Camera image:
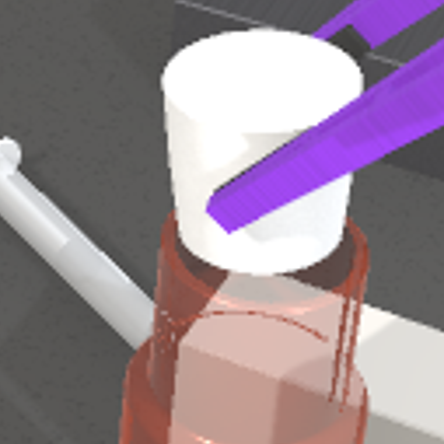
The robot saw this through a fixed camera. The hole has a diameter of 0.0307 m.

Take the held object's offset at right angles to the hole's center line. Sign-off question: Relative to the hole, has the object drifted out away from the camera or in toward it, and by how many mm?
Out away from the camera, 2.5 mm
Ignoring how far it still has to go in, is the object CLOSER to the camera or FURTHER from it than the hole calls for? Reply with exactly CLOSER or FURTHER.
FURTHER
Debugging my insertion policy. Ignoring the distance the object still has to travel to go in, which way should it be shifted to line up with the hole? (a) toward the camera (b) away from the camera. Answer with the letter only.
a
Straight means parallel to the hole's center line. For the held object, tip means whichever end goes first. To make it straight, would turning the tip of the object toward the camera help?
No
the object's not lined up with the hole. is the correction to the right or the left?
to the right
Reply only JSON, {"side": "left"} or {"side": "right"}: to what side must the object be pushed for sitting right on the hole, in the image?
{"side": "right"}
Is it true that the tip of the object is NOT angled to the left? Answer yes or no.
yes
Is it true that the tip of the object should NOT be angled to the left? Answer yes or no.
no
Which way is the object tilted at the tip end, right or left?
Right
